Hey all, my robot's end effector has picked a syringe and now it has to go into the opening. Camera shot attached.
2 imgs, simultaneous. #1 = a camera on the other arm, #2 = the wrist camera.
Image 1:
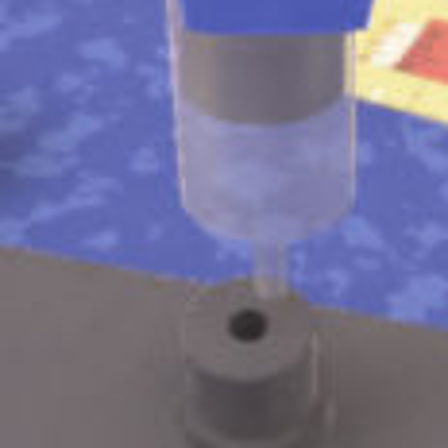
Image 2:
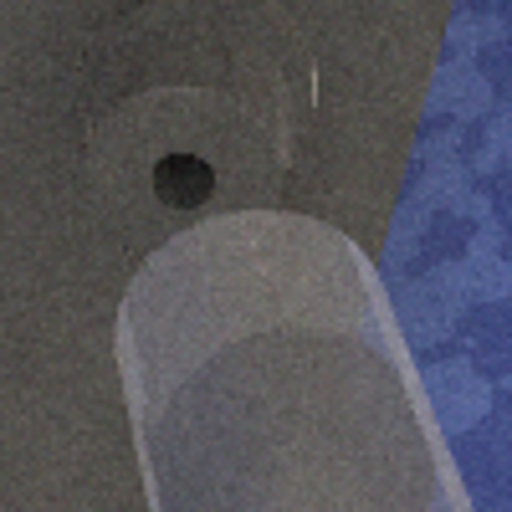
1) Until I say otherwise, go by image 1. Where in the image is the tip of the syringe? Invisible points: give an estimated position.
(272, 290)
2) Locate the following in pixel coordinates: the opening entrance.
(248, 325)
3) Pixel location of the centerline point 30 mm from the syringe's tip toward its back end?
(264, 81)
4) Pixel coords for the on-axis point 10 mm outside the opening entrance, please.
(244, 273)
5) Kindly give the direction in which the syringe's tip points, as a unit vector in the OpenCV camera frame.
[0.00, 0.81, 0.58]
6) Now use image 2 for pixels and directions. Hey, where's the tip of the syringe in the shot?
(221, 232)
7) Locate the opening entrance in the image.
(183, 181)
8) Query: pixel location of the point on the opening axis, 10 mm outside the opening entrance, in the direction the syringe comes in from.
(174, 243)
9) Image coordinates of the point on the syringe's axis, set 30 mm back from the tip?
(286, 442)
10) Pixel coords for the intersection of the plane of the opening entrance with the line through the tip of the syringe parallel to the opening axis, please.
(223, 213)
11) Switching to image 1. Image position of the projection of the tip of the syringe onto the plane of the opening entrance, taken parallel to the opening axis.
(273, 305)
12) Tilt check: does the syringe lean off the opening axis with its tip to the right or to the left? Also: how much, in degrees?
Left, 1°
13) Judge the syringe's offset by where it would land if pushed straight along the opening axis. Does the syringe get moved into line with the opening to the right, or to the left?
left
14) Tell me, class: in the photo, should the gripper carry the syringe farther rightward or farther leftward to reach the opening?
It should carry it farther leftward.
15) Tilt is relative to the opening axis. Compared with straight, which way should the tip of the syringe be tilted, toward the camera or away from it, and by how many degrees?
Away from the camera, 12°
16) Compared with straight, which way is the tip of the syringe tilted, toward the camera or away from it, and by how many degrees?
Toward the camera, 12°
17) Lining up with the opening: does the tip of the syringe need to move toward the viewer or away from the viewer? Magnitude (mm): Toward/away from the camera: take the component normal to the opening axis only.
Toward, 2.8 mm
